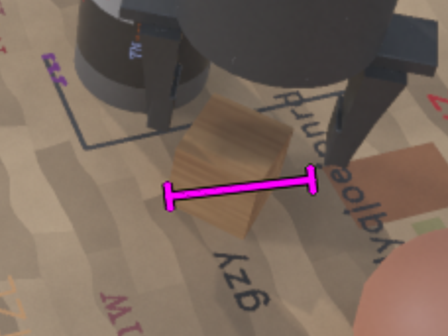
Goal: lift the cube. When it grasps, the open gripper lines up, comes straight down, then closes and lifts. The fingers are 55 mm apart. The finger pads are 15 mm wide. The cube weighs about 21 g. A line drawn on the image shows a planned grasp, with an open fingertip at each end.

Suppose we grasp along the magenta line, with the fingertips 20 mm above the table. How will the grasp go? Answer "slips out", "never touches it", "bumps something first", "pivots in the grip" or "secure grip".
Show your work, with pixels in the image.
Open fingertips: [168, 196] and [311, 179]
Way in: clear.
The fingers overlap it by 13 mm from their tips.
They meet a corner or a slope.
That's too steep for friction to hold.
Answer: slips out
